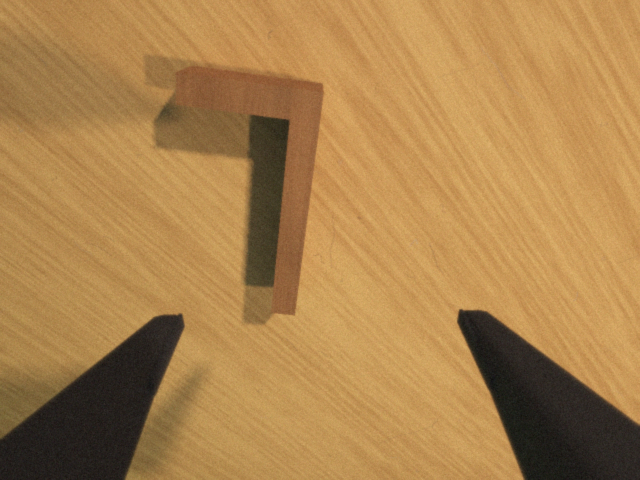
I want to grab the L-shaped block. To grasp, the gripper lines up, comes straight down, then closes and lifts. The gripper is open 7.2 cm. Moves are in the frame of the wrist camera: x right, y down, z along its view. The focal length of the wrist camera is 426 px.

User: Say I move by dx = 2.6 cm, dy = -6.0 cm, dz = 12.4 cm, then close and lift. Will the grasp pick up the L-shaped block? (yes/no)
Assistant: no
